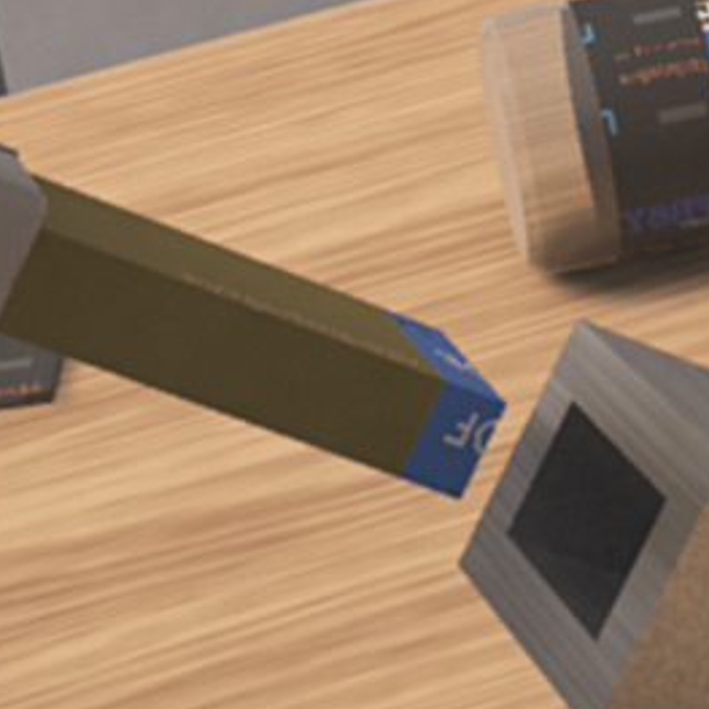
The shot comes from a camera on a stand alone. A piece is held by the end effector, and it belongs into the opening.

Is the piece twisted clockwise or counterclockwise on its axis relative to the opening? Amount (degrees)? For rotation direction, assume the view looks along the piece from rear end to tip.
0°
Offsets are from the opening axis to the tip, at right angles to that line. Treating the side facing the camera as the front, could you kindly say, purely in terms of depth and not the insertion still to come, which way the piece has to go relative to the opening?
Toward the front
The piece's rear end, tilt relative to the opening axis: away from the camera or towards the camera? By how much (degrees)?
0°
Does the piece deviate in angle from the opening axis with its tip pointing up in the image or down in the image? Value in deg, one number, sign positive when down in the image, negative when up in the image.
0
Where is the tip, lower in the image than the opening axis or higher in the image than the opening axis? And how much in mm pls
4.6 mm higher
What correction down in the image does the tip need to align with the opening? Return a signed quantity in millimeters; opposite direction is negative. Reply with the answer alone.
4.6
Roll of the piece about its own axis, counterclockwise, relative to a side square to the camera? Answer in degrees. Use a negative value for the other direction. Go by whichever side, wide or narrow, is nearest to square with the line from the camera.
-14
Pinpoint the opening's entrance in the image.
[583, 516]
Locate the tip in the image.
[451, 413]
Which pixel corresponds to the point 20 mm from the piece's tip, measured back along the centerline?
[263, 343]
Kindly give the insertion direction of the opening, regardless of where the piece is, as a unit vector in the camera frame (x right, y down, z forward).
[0.87, 0.35, 0.36]
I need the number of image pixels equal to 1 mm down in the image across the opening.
11.4
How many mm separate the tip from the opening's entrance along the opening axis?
8.0 mm
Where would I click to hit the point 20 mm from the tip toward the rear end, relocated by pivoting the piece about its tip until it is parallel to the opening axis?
[263, 344]
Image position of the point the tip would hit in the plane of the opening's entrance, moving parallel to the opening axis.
[524, 440]
